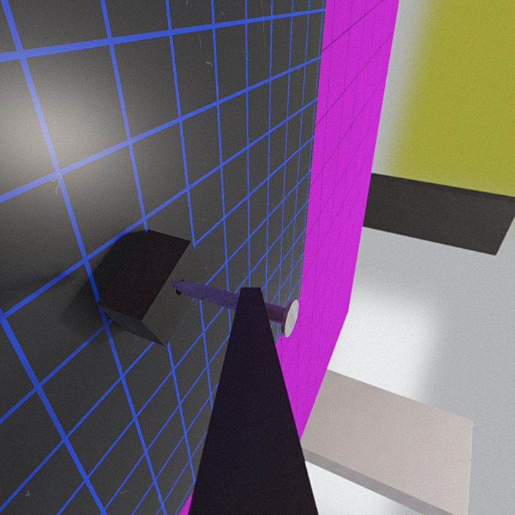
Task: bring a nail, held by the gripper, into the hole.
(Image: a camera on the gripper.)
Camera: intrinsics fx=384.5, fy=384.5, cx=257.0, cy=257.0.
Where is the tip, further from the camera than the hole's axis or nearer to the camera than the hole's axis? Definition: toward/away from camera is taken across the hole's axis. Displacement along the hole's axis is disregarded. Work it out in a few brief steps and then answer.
Tip at [168, 282], hole at [180, 287]
Gap along the axis ≈ 2.9 mm
Pushed straight in, it lands at [160, 279]
Its miss has a component of 21.3 px nearer to the camera
Scale that way ≈ 1.67 px/mm
Offset = 21.3 / 1.67 = 12.8 mm
=> nearer
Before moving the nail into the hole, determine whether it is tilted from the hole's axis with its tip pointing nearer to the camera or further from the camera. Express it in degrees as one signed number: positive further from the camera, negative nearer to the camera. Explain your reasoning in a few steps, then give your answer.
Tip at [168, 282]
30 mm back along its center line: [260, 309]
If it were straight, that would be at [260, 312]
The difference has a component of 0.9 px nearer to the camera
At about 1.12 px/mm, that's 0.9 / 1.12 = 0.8 mm
Its rear end leans asin(0.8 / 30) = 2° that way, so its tip points further from the camera
=> 2
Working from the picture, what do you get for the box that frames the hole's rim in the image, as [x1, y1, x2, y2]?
[176, 279, 185, 295]
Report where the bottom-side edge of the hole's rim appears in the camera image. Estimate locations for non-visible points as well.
[178, 295]
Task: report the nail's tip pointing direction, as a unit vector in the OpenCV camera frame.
[-0.91, -0.22, 0.37]
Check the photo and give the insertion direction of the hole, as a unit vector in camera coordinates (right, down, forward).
[-0.91, -0.25, 0.35]
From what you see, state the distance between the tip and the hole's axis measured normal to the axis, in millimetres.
12.7
